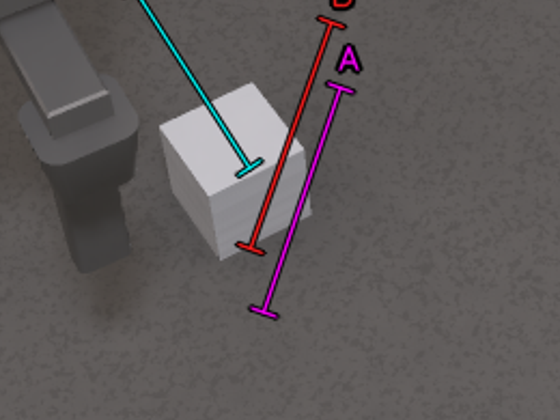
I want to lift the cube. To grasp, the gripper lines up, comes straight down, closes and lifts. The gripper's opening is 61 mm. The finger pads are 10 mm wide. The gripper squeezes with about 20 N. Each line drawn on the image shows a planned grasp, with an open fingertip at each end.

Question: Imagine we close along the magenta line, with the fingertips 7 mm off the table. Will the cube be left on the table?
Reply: Yes
